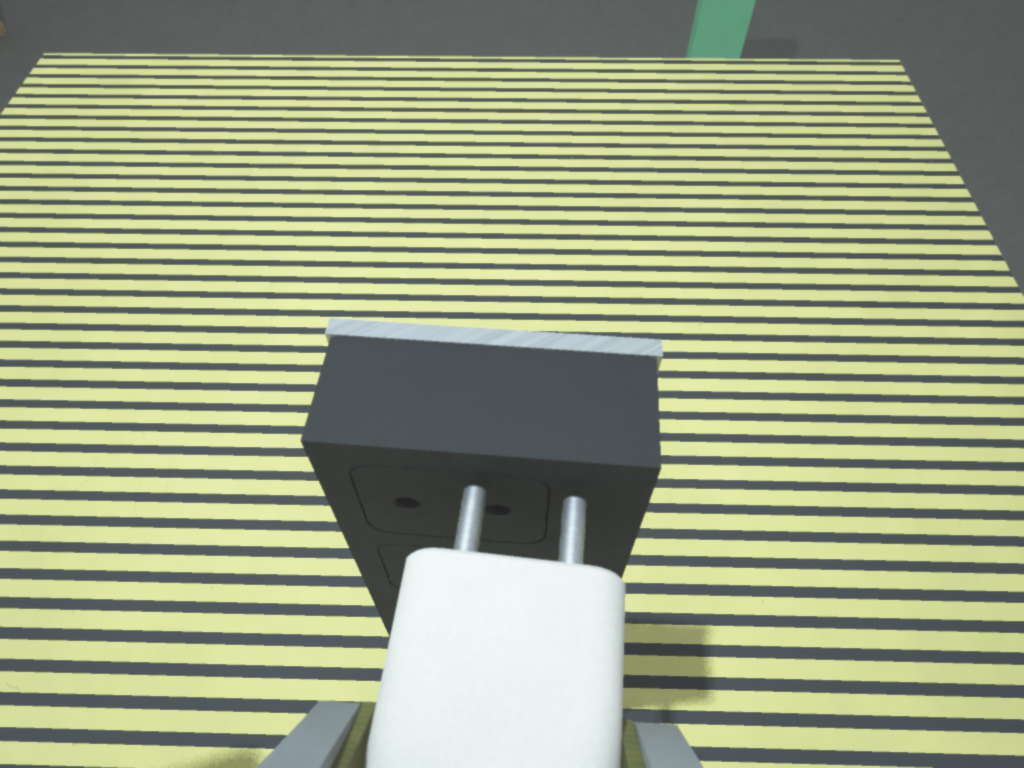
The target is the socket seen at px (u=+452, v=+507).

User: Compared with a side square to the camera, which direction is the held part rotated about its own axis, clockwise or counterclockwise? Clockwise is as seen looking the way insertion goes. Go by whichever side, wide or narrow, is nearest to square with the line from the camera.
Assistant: Counterclockwise

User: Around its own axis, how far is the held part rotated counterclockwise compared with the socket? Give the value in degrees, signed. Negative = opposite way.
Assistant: 0

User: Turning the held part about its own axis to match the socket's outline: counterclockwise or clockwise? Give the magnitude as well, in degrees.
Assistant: 0 degrees

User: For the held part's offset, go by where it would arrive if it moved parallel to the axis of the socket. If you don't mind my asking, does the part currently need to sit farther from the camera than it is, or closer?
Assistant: farther

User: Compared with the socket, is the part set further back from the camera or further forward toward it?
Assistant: Further forward

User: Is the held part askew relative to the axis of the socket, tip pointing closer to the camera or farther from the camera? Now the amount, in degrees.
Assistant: 0 degrees

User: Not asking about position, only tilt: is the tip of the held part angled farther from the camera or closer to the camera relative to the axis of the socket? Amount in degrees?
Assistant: 0 degrees

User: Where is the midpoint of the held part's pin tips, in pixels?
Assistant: (525, 494)

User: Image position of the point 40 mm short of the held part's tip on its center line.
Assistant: (498, 720)

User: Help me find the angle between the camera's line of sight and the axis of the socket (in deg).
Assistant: 65 degrees

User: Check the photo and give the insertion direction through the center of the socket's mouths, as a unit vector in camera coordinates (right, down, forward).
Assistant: [0.09, -0.81, 0.57]

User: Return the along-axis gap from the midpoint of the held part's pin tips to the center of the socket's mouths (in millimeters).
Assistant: 2.3 mm

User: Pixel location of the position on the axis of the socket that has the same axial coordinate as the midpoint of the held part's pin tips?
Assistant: (451, 518)

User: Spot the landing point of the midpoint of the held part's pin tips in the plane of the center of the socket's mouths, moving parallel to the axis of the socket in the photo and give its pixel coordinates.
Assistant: (525, 483)

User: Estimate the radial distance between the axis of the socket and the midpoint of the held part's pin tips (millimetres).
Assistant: 19.9 mm
